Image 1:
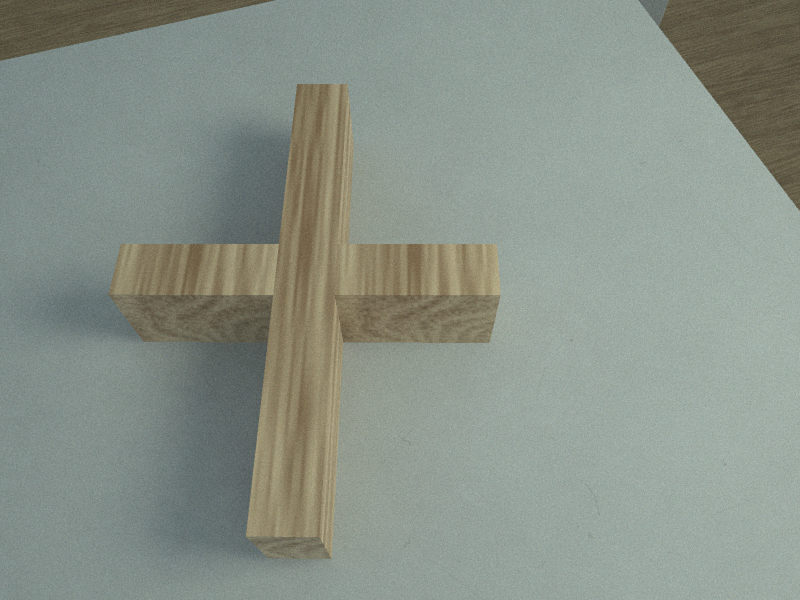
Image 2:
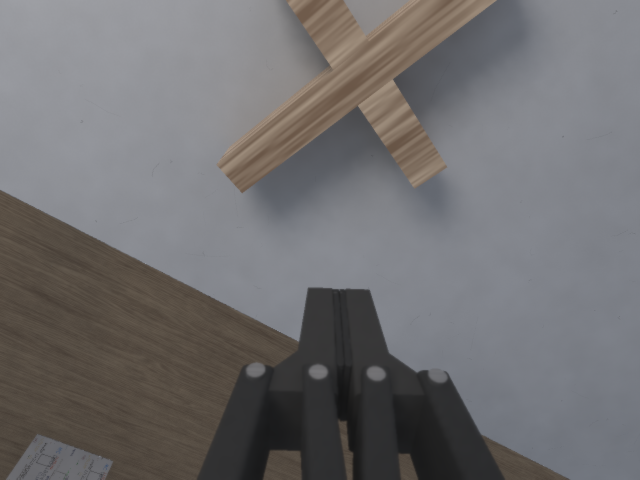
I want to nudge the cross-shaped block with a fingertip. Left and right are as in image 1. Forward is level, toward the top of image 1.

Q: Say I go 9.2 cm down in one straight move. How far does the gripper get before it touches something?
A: All the way
